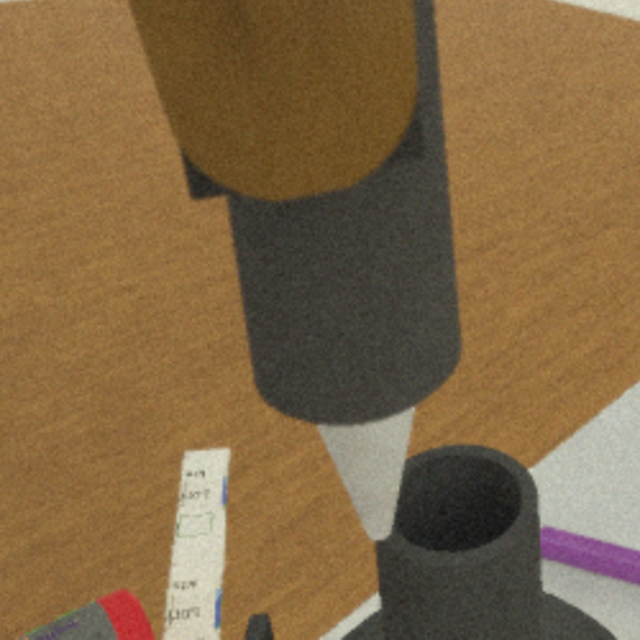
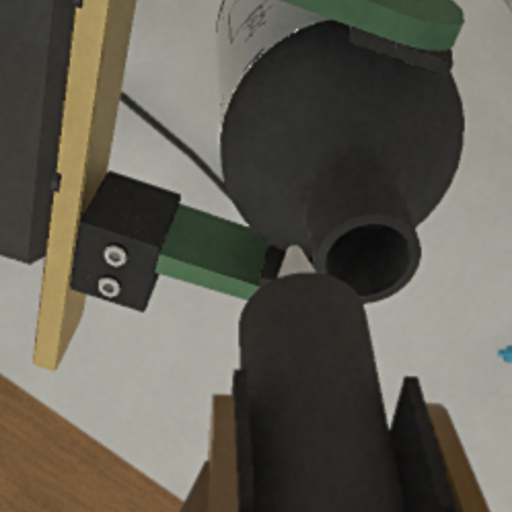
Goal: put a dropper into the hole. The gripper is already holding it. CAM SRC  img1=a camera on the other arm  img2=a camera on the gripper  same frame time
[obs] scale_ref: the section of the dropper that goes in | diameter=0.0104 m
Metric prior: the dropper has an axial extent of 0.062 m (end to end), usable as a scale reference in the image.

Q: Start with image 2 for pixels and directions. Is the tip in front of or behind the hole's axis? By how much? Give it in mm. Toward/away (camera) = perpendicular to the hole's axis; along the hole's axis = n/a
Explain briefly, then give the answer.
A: Image 2: tip at (294, 251), hole at (367, 261)
Image 1: tip at (379, 530), hole at (455, 500)
Let g be the gap along the axis, d the offset away from image 2's camera, and s the offset to the right in image 2
s ≈ -10.7 mm
In image 2 it looks -4.3 mm out along the axis: 0.6 g + 0.8 d + 0.05 s = -4.3
In image 1 it looks -6.7 mm across the axis (right is positive): 0.9 d - 0.43 s = -6.7
Solving: g = 10.5 mm, d = -12.6 mm
Answer: 12.6 mm in front

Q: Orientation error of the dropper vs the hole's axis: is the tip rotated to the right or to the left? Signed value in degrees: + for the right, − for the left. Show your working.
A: Tip at (294, 251)
30 mm back along its center line: (309, 390)
If it were straight, that would be at (314, 394)
The difference has a component of 4.1 px to the left
At about 8.26 px/mm, that's 4.1 / 8.26 = 0.5 mm
Its tail end leans asin(0.5 / 30) = 1° that way, so its tip points to the right
Answer: 1

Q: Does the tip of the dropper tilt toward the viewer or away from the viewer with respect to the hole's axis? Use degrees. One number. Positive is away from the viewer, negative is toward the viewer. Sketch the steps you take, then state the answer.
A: If it were straight, the dropper would be seen about 35° from end-on
It's seen about 33° from end-on
Its tail end leans 35 - 33 = 2° toward the viewer, so its tip points away from the viewer
Answer: 2

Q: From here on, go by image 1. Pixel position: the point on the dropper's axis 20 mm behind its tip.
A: (356, 328)

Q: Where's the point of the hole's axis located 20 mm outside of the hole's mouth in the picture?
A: (444, 330)

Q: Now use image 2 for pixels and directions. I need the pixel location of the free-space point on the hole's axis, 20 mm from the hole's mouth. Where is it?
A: (386, 341)

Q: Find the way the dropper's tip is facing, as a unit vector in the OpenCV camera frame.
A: [0.00, -0.74, 0.67]

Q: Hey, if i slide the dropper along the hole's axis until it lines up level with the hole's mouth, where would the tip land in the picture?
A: (288, 212)

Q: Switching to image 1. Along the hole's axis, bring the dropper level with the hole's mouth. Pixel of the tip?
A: (388, 630)

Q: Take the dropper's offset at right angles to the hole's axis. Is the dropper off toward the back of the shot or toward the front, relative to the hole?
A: Toward the front

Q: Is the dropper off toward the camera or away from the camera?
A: toward the camera
